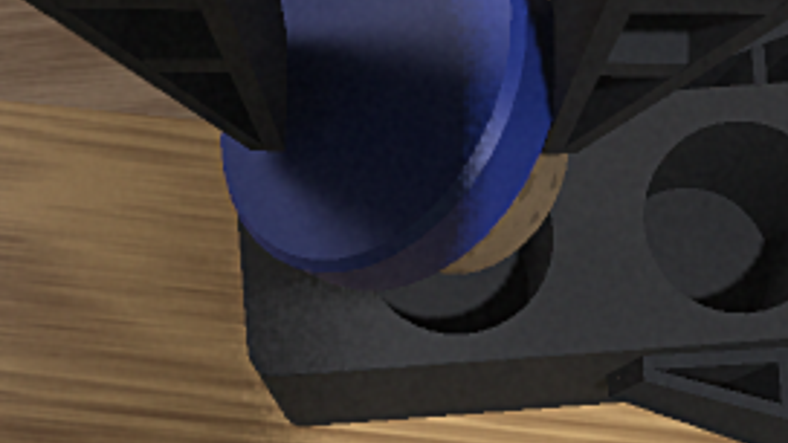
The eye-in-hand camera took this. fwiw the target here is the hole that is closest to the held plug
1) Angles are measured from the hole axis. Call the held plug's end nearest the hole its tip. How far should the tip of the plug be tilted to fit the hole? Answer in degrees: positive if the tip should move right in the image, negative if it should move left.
-34.1°
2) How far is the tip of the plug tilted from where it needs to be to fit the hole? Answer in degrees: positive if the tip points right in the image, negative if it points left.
+34.1°
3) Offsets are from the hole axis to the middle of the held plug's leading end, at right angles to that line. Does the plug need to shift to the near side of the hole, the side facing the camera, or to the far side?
near
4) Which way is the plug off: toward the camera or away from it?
Away from the camera, 2 mm.
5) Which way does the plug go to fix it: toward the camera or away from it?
Toward the camera, 2 mm.
